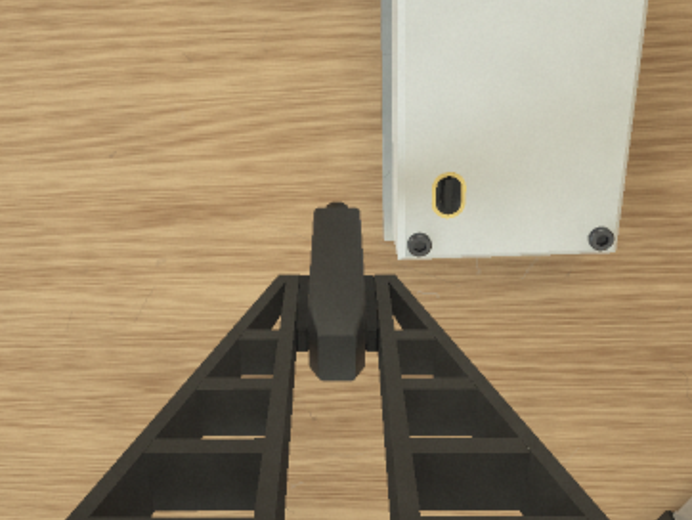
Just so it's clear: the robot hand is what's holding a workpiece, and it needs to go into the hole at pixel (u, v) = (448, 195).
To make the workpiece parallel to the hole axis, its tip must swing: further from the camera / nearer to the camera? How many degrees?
6 deg further
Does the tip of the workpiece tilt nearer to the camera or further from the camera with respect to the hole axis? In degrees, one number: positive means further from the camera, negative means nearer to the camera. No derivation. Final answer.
-6
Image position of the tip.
[336, 219]
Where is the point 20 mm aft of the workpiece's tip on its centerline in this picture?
[336, 265]
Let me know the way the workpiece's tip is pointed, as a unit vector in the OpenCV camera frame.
[0.00, -0.47, 0.89]
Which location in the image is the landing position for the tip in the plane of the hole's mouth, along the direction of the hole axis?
[336, 199]
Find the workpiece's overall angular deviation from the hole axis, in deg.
6
